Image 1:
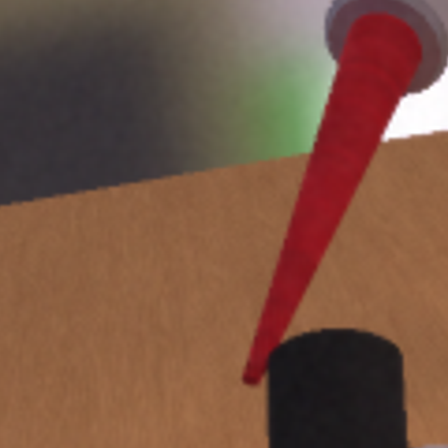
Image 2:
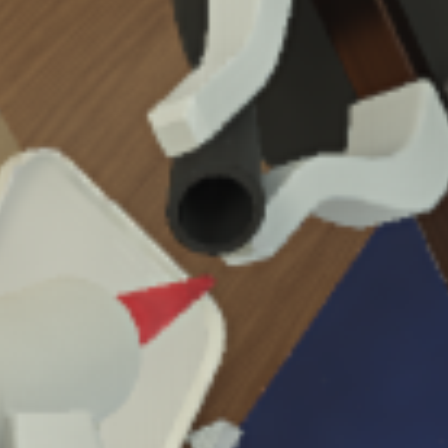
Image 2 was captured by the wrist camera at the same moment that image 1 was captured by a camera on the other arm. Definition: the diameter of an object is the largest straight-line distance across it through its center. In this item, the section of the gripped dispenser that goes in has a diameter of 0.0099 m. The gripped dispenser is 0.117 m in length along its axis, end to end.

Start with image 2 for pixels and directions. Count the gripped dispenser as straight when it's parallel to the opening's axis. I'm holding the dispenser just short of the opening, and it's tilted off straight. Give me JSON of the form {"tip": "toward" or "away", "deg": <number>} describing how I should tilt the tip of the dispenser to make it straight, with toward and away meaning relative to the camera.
{"tip": "toward", "deg": 13}
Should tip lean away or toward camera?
toward
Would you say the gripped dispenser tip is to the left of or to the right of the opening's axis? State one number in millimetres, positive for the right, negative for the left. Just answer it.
-1
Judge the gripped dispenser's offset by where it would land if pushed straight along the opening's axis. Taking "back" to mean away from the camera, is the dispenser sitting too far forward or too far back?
too far back
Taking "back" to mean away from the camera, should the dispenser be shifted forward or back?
forward
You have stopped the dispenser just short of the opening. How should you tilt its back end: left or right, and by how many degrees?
Right, 16°
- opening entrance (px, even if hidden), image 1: [334, 358]
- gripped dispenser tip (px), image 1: [250, 381]
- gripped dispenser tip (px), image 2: [208, 281]
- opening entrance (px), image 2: [215, 211]
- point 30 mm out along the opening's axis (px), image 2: [215, 289]
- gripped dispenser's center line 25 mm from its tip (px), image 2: [153, 309]
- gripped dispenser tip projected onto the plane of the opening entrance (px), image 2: [208, 280]
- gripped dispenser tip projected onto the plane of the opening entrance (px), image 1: [250, 385]
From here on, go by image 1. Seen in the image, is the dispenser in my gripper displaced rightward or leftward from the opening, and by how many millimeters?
Leftward, 9 mm
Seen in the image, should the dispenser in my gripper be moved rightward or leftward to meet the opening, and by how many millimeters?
Rightward, 9 mm
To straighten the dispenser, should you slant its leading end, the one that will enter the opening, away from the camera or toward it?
away
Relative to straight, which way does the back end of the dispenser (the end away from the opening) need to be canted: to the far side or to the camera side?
Camera side
